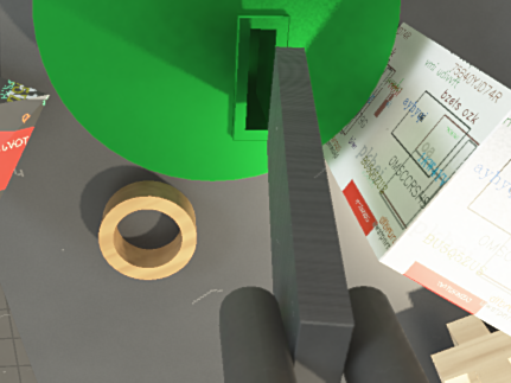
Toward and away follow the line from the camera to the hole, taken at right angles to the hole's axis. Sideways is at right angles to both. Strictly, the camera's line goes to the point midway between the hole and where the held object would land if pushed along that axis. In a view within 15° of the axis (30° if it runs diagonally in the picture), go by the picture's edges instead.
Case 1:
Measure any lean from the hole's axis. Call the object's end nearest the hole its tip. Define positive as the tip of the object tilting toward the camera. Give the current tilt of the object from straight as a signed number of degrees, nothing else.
7
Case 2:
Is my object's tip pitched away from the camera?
No.
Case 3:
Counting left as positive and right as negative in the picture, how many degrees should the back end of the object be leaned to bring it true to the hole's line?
-10°
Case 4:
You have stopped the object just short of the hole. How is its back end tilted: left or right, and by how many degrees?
Left, 10°
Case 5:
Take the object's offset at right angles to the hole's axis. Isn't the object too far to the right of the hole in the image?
Yes
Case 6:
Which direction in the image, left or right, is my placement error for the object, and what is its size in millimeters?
Right, 3.9 mm
